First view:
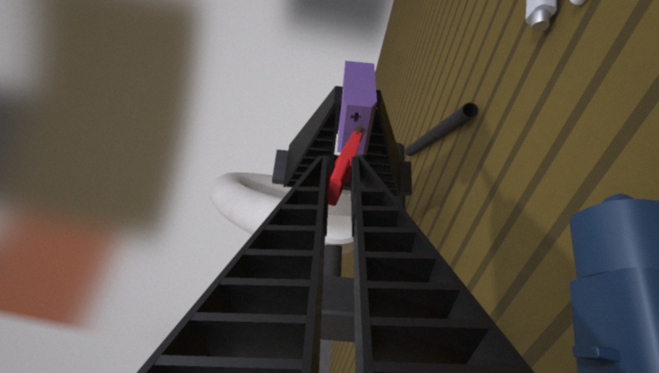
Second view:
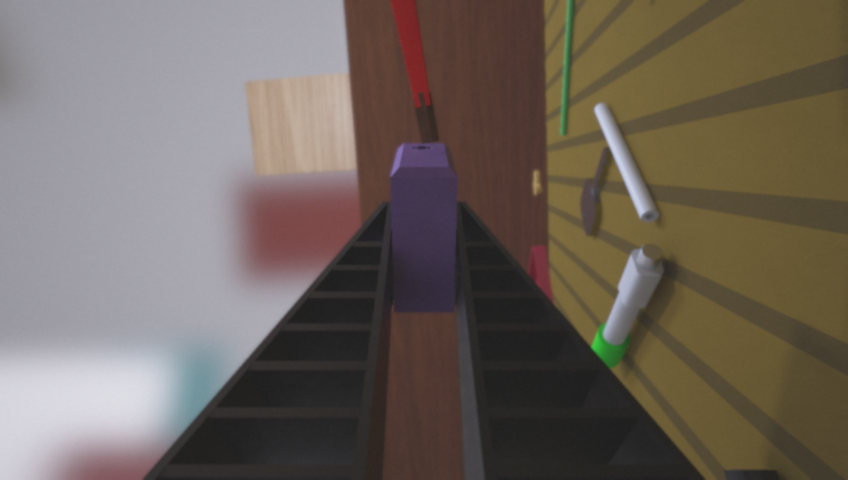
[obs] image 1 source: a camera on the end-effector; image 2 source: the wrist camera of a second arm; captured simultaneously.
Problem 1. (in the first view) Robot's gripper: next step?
Swing the held piece's rear end 9 degrees right and 16 degrees away from the camera, pivoting on its tip. Twist it 3 degrees counterclockwise, as seen from its rear end. Shift the held piece 1.5 mm left and 4.3 mm toward the camera. Then guide it straight in.

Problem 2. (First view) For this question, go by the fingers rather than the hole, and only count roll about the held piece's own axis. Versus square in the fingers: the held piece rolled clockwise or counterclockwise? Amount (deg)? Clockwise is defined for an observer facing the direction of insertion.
Can't tell exactly from this view: somewhere between 24 degrees clockwise and 5 degrees counterclockwise. I'd look again from closer, or from another side.
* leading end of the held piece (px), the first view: (360, 128)
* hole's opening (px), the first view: (356, 117)
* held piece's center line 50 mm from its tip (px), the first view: (334, 190)
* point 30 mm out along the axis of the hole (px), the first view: (356, 166)
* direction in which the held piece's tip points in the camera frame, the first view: [0.23, -0.51, 0.83]
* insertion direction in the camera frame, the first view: [0.06, -0.73, 0.69]
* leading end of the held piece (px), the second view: (430, 142)
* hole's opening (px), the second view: (421, 147)
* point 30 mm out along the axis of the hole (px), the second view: (421, 11)
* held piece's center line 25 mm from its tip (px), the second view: (409, 32)
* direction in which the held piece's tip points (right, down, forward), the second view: [0.20, 0.97, 0.15]
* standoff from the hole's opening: 2.1 mm
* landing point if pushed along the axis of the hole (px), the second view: (430, 151)
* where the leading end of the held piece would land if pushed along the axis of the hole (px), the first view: (360, 125)
